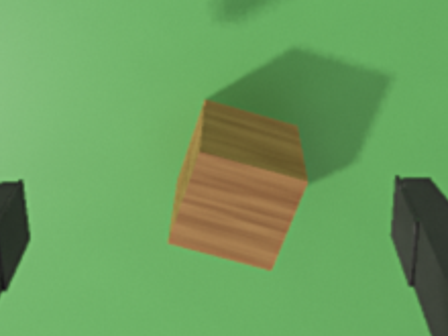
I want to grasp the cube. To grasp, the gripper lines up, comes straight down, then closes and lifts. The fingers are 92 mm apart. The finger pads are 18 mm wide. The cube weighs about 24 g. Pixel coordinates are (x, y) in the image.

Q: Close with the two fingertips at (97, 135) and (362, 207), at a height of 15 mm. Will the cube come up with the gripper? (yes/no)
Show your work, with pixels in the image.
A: Way in: clear.
The fingers overlap it by 19 mm from their tips.
Width at the pads: 33 mm
Once gripped, the pads press on it head-on.
Weight: about 24 g
Center of mass: (236, 181), 2 mm horizontally from the middle of where it's gripped
The pads can hold that.
Answer: yes
